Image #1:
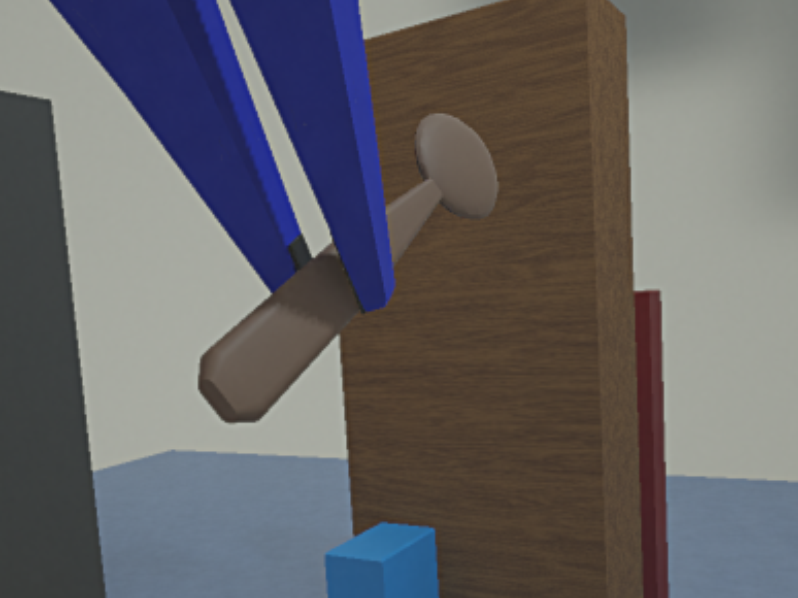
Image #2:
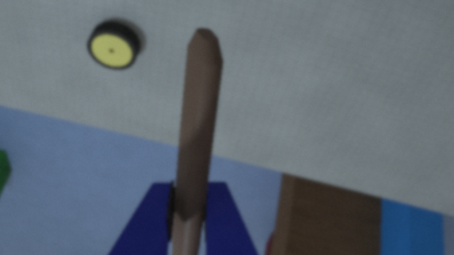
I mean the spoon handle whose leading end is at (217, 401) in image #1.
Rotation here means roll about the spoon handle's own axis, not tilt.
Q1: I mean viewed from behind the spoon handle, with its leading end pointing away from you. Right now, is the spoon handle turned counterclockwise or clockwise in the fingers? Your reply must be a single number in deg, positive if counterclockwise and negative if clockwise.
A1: -17

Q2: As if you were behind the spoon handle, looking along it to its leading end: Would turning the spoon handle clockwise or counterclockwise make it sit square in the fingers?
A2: Counterclockwise

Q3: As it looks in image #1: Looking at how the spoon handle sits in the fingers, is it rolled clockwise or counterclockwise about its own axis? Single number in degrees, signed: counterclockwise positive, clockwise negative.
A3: 17

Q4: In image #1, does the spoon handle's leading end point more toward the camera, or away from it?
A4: Toward

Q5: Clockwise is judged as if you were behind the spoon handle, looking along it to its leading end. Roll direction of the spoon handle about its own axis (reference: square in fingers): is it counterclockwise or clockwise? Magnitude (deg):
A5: Clockwise, 17°
